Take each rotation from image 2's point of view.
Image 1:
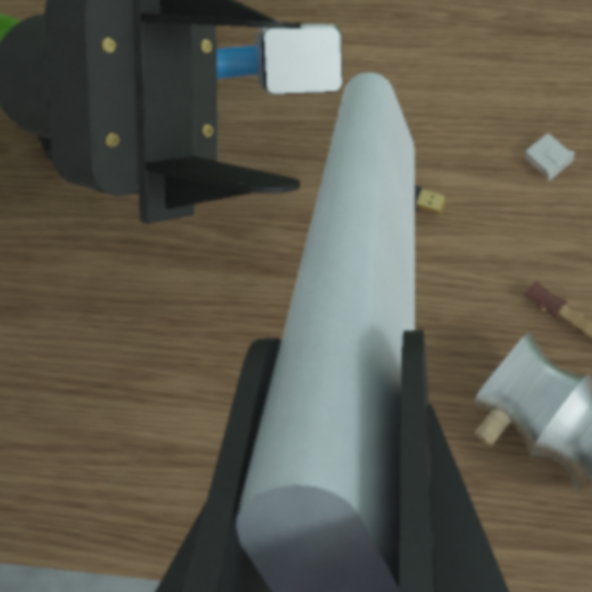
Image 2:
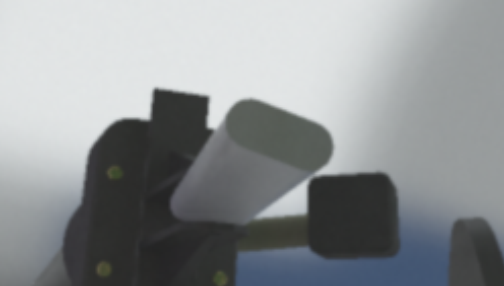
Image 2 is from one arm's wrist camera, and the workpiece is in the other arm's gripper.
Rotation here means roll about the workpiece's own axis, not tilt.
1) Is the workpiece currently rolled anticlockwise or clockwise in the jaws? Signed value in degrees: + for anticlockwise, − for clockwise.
-16
